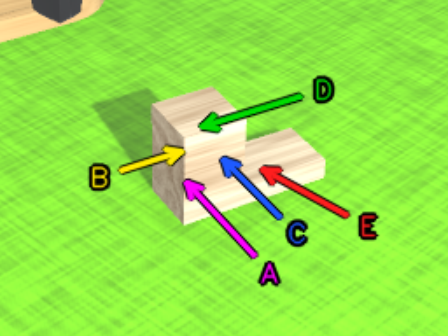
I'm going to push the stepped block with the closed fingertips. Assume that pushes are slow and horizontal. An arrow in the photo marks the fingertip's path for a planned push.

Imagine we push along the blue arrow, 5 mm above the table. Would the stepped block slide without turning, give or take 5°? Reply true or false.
false
